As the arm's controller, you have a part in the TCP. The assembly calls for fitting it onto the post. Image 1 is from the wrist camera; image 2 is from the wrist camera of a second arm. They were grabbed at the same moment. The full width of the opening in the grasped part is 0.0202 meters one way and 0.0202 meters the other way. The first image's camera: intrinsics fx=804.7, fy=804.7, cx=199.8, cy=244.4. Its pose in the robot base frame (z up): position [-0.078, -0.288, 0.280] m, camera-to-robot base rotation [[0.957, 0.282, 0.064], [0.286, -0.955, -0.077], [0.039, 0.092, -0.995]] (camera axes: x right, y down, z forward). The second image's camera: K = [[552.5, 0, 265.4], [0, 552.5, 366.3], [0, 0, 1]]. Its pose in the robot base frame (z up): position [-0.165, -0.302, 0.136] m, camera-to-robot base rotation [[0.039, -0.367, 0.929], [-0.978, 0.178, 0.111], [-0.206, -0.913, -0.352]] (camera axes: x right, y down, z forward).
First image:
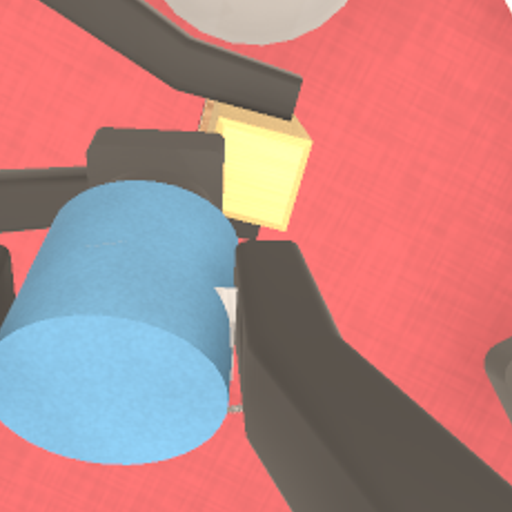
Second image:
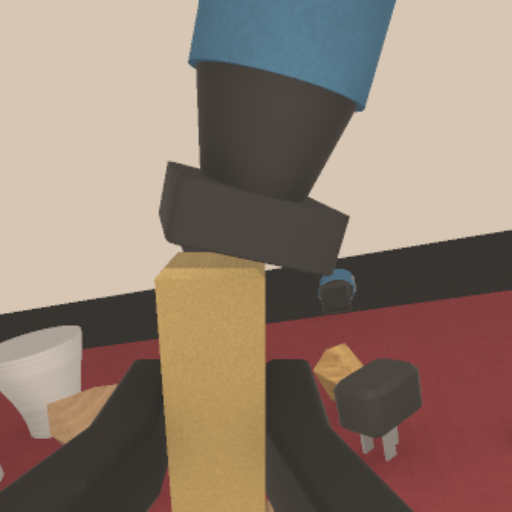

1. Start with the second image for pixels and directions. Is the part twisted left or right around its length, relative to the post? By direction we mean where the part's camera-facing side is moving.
right
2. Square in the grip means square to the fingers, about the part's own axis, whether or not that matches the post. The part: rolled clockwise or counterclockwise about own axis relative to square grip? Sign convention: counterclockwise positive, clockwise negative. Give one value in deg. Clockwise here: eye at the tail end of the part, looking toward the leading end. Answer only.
-1
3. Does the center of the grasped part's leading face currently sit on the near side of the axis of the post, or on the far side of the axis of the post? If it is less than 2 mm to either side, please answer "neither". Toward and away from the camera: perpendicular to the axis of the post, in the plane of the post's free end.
near side
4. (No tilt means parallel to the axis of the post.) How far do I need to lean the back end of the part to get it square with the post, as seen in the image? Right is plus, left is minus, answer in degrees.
-14°
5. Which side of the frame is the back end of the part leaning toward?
Right
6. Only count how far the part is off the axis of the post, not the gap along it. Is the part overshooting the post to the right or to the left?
right
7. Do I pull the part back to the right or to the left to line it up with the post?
left
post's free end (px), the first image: (253, 176)
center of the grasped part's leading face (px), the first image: (160, 188)
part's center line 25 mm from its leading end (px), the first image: (141, 255)
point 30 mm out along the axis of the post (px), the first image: (261, 214)
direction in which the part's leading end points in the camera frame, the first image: [0.08, -0.51, 0.86]
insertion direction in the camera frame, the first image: [0.02, -0.29, 0.96]
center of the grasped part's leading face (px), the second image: (239, 243)
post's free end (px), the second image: (214, 259)
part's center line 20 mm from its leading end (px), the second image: (271, 106)
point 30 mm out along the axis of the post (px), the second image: (208, 82)
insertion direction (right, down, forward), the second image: [0.00, 0.93, 0.37]
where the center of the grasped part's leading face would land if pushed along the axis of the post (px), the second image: (239, 280)
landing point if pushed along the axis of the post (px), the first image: (162, 181)
